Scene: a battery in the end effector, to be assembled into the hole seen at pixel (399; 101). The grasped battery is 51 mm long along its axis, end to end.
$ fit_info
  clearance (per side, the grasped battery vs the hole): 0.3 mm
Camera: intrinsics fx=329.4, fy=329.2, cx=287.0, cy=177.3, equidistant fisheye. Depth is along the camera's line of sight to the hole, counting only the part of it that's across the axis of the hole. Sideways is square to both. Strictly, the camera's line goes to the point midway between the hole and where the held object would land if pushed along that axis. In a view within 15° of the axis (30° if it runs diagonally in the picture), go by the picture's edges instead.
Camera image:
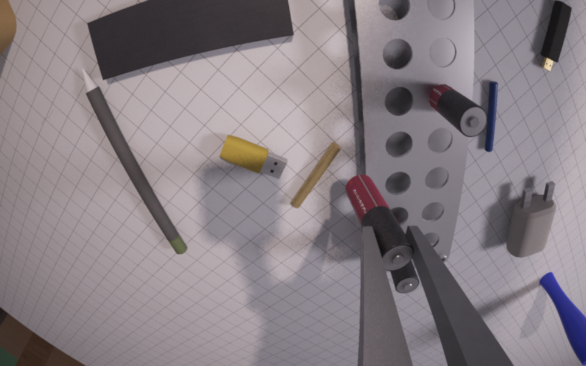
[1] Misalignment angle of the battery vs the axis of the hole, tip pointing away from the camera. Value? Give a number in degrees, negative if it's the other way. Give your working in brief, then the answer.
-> Tip at x=359, y=186
50 mm back along its center line: x=397, y=258
If it were straight, that would be at x=381, y=257
The difference has a component of 8.4 px further from the camera
At about 1.85 px/mm, that's 8.4 / 1.85 = 4.5 mm
Its back end leans asin(4.5 / 50) = 5° that way, so its tip points nearer to the camera
So: -5
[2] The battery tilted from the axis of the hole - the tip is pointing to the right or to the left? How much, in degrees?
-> 6° left
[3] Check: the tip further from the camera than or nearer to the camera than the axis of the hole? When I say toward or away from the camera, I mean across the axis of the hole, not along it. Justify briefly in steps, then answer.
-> Tip at x=359, y=186, hole at x=399, y=101
Gap along the axis ≈ 15.3 mm
Pushed straight in, it lands at x=354, y=171
Its miss has a component of 38.3 px further from the camera
Scale that way ≈ 1.77 px/mm
Offset = 38.3 / 1.77 = 21.6 mm
So: further
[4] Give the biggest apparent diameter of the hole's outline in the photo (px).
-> 30
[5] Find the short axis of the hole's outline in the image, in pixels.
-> 28
